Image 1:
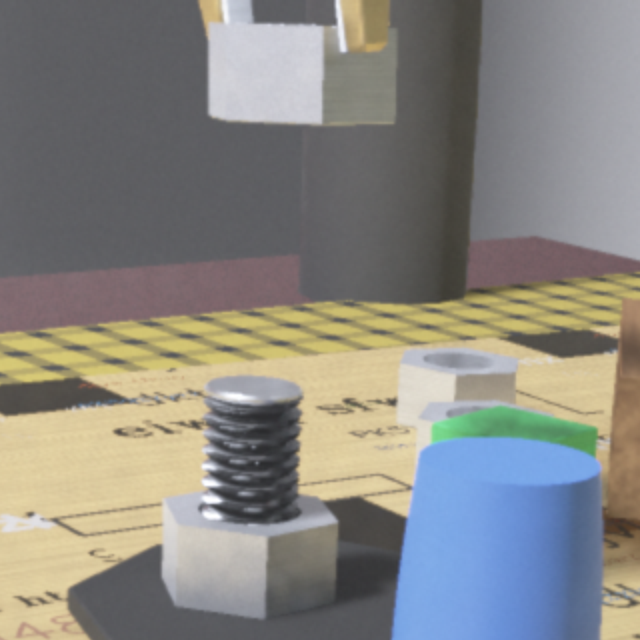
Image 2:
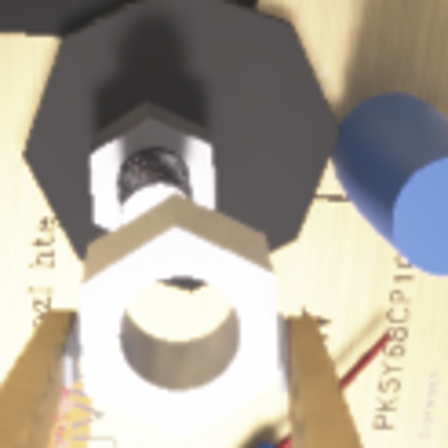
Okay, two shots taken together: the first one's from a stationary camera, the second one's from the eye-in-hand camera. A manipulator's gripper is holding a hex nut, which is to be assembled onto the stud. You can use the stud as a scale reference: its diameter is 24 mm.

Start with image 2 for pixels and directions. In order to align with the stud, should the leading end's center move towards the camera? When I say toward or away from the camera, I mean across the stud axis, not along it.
No
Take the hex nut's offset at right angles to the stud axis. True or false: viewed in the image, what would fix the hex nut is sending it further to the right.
False
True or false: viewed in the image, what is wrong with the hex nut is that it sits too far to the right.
True
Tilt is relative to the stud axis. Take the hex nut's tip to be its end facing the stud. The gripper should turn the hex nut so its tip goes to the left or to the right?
So the tip goes to the left.
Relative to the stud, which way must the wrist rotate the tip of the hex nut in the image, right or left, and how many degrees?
Left, 3.9 degrees
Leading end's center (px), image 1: (301, 120)
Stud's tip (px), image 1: (253, 385)
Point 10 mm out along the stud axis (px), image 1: (255, 343)
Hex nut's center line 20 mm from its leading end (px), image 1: (302, 27)
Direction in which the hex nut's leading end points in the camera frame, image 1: [-0.03, 0.95, 0.32]
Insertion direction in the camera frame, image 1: [-0.06, 0.92, 0.38]
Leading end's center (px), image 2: (179, 287)
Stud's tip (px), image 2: (158, 222)
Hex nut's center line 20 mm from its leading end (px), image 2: (180, 333)
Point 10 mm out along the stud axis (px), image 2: (160, 236)
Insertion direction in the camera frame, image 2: [-0.12, -0.18, 0.98]
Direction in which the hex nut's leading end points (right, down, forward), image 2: [-0.05, -0.17, 0.98]
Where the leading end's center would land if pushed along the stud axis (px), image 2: (162, 187)
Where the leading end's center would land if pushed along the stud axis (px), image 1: (291, 382)
